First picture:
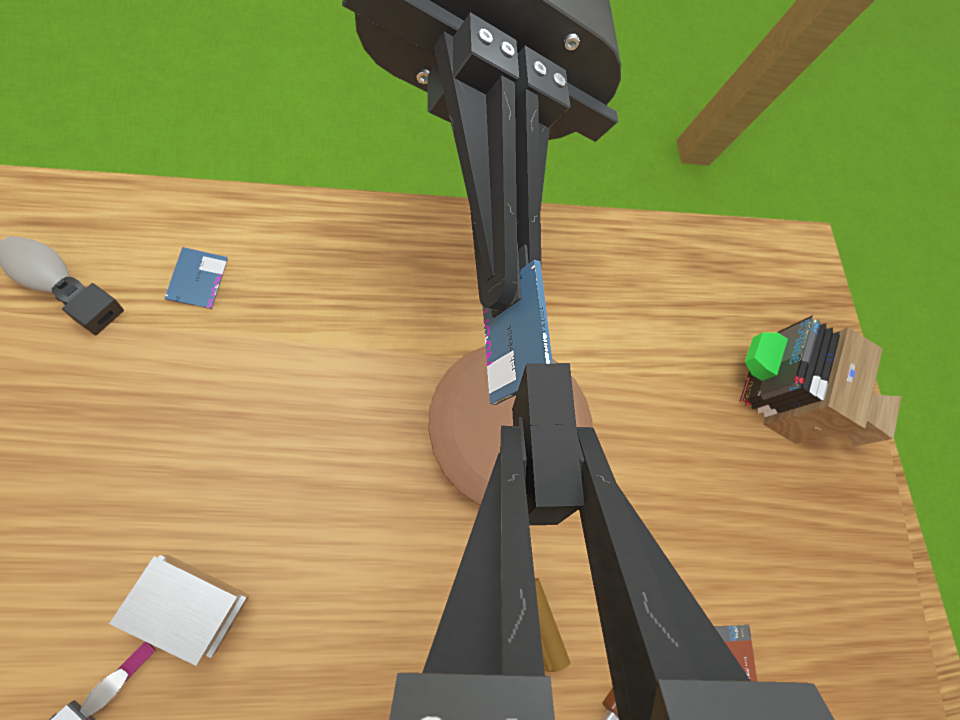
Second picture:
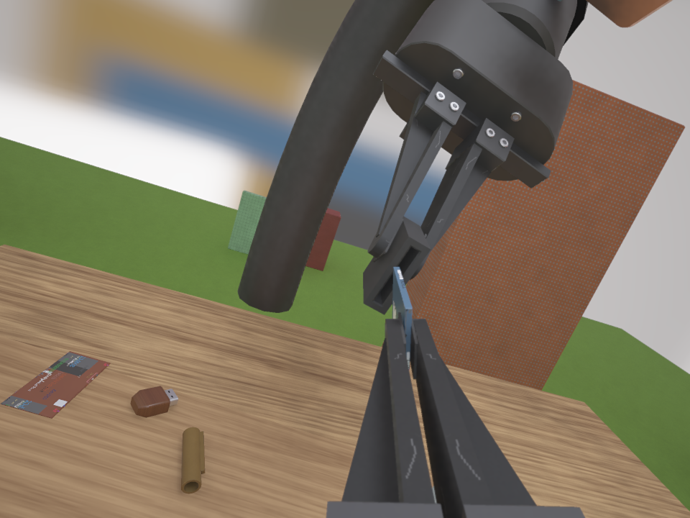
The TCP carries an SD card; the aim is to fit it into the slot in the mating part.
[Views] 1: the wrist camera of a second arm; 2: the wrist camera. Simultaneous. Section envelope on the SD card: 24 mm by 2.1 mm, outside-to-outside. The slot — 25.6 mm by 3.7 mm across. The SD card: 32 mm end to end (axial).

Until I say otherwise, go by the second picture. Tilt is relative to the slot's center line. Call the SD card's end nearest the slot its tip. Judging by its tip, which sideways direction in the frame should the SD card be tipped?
Right

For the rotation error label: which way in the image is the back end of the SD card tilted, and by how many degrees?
Right, 2°

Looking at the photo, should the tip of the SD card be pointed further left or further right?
It should be pointed further right.

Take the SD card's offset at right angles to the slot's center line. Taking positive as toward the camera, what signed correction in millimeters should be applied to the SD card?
+7 mm

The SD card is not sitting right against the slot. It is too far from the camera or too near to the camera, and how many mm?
Too far from the camera, by 7 mm.

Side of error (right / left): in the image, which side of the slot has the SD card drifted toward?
Left

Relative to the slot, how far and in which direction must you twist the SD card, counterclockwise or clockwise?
Twist it 31° clockwise.

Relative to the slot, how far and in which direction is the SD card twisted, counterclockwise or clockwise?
It's twisted 31° counterclockwise.

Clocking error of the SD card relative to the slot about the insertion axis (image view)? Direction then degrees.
CCW 31 deg
